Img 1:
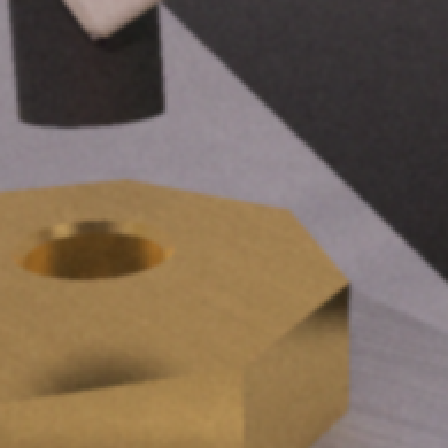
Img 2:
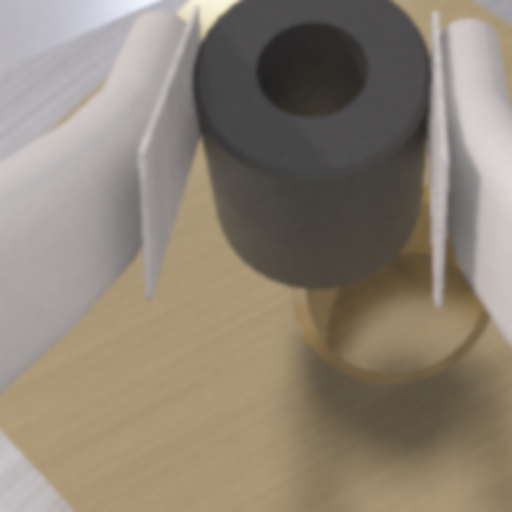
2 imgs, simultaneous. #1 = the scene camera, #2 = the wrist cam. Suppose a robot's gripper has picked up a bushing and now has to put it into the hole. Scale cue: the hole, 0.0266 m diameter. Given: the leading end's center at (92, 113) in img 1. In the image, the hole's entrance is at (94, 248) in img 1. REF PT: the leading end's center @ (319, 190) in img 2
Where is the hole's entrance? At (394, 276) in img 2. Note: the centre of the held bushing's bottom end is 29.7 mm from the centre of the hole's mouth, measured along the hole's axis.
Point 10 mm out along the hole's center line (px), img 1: (92, 200)
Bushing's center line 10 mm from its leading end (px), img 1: (88, 60)
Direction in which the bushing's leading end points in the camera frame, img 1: [0.01, 0.97, 0.23]
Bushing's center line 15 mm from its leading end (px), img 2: (316, 131)
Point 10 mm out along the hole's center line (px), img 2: (386, 249)
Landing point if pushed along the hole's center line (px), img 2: (349, 279)
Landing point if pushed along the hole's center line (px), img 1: (99, 261)
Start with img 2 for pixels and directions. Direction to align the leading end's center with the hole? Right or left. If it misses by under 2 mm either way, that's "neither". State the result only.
Right
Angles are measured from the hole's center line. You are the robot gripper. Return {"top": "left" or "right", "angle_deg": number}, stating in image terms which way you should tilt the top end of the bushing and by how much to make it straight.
{"top": "left", "angle_deg": 7}
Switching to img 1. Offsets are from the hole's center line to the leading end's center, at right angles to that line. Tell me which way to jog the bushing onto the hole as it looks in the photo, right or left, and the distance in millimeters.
Left, 1 millimeter
